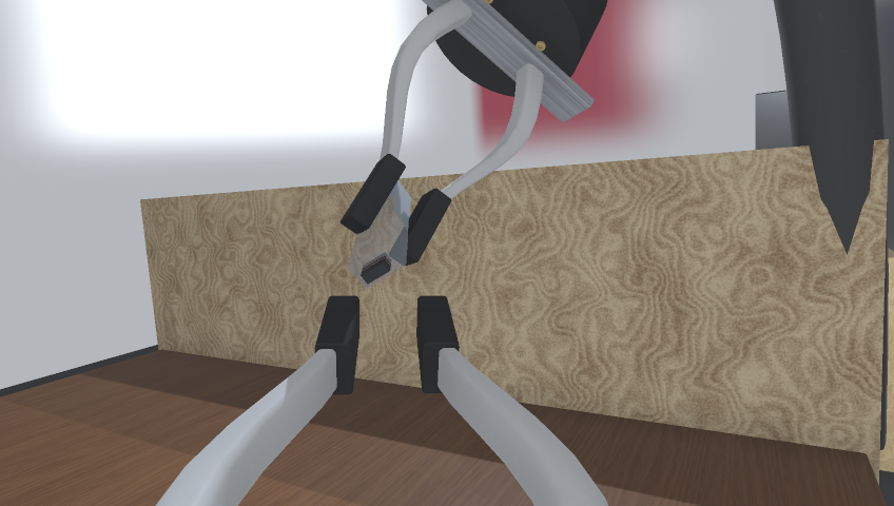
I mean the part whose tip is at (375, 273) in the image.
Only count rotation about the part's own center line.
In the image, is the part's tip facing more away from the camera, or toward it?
toward
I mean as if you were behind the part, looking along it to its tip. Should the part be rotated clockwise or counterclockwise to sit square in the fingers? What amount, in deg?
clockwise, 19°
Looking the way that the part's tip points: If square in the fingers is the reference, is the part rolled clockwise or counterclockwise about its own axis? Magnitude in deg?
counterclockwise, 19°
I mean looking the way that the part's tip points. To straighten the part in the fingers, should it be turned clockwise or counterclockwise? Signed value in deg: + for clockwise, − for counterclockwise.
19
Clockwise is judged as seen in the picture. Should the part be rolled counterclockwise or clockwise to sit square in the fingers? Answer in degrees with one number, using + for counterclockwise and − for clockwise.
19
